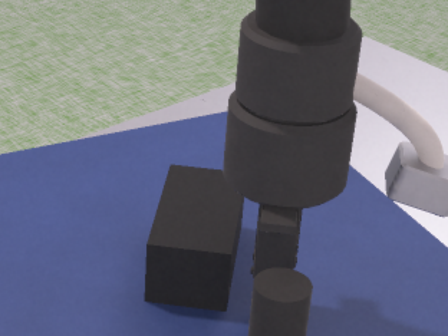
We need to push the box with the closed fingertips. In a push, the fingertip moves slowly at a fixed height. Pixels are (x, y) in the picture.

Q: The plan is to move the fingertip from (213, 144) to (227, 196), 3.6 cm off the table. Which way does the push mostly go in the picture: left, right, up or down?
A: down

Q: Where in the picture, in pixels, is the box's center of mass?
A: (197, 234)

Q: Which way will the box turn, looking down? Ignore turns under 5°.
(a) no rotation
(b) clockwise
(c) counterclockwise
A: b
